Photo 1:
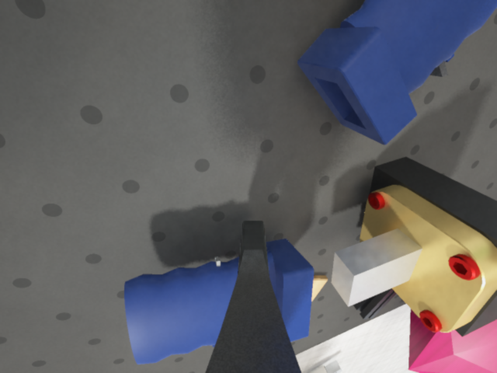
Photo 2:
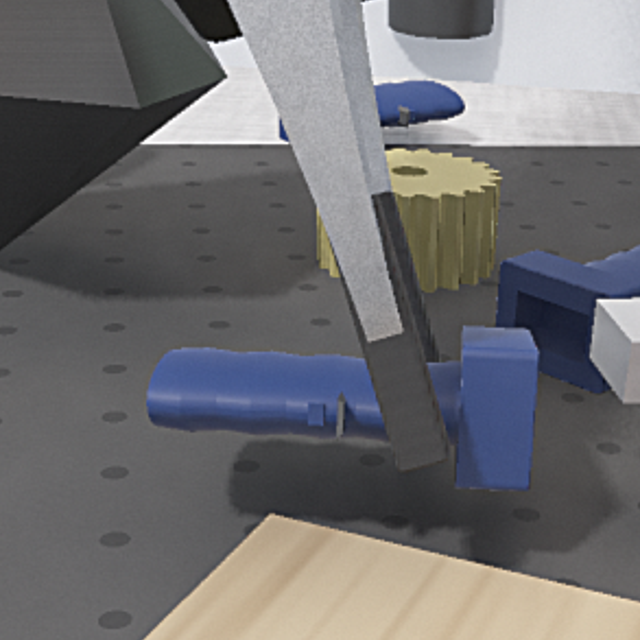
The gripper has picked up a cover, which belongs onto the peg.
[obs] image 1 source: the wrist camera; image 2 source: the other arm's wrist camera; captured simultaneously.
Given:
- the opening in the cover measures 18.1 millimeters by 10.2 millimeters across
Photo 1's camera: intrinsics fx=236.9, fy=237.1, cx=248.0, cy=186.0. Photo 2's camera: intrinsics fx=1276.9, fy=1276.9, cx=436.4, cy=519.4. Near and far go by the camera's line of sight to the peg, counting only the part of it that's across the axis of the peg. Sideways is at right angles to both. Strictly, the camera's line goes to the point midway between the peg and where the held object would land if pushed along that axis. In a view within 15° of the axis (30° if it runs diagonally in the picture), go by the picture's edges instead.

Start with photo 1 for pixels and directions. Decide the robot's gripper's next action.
Swing the cover's rear end 6° down in the image and 11° farther from the camera, pivoting on its leading end. Turn it 15° clockwise, as seen from its rear end. Shift the cover 3.9 mm down in the image and 7.6 mm closer to the camera. Then guide it straight on.

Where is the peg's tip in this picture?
[341, 279]

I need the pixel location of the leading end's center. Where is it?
[296, 284]

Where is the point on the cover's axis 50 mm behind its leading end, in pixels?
[151, 319]

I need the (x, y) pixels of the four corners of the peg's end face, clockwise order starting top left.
[334, 252], [354, 276], [348, 306], [331, 282]

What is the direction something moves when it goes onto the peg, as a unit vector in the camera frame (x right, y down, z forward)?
[0.94, -0.28, 0.18]

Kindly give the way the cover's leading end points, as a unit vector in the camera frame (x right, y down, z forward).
[0.95, -0.10, 0.29]

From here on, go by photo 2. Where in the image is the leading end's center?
[529, 406]

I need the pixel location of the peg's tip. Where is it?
[609, 349]

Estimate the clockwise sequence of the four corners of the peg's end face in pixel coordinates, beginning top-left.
[596, 299], [631, 341], [623, 403], [589, 357]

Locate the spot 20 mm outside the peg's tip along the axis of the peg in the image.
[484, 352]

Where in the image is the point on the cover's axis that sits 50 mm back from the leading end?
[204, 389]

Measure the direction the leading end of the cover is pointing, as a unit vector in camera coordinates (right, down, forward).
[1.00, 0.05, 0.00]

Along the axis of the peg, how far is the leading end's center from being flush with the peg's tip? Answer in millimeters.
13.6 mm

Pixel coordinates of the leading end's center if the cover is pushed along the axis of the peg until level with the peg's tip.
[613, 404]

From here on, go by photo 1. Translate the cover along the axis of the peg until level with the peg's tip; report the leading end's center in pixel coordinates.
[328, 271]
